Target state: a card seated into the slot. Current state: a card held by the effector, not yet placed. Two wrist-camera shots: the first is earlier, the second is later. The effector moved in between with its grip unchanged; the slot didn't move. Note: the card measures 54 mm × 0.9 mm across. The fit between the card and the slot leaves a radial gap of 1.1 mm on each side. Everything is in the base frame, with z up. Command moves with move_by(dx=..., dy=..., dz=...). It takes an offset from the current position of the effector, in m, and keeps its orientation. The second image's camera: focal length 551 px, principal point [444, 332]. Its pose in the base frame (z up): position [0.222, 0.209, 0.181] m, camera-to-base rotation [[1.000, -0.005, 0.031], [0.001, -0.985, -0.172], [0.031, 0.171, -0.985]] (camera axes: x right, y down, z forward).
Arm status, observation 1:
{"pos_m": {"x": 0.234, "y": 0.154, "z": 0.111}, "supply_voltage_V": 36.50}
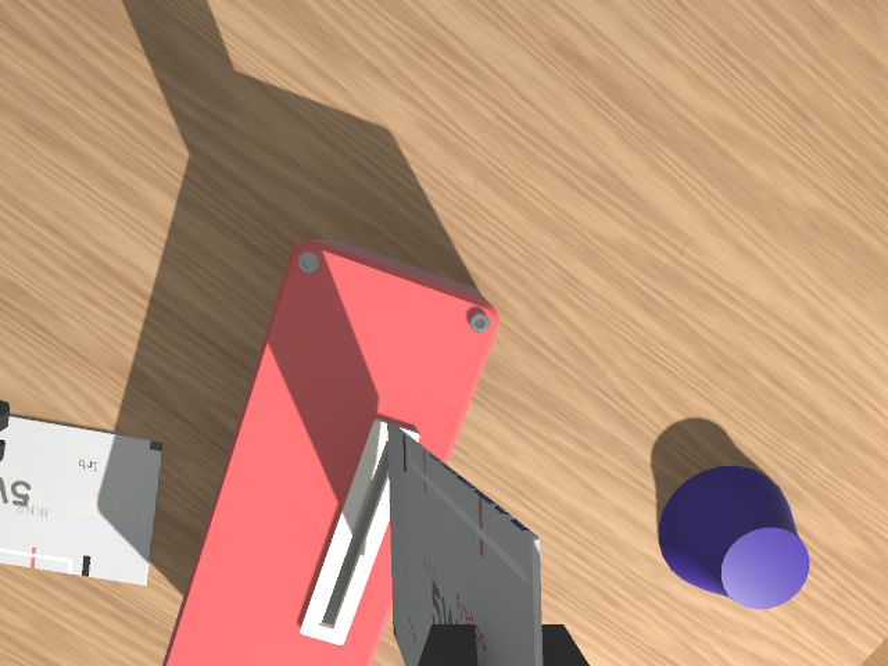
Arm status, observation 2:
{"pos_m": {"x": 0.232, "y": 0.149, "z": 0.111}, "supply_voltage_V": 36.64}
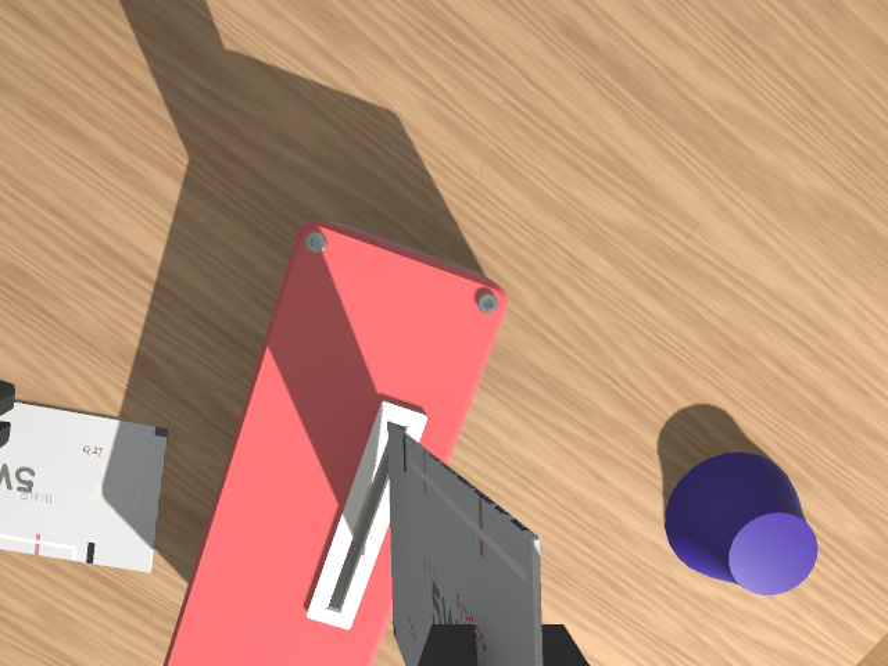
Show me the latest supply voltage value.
36.64 V
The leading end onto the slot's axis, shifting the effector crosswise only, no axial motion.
move_by(dx=-0.008, dy=-0.002, dz=0.000)
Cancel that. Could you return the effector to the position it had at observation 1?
move_by(dx=0.002, dy=0.005, dz=0.000)
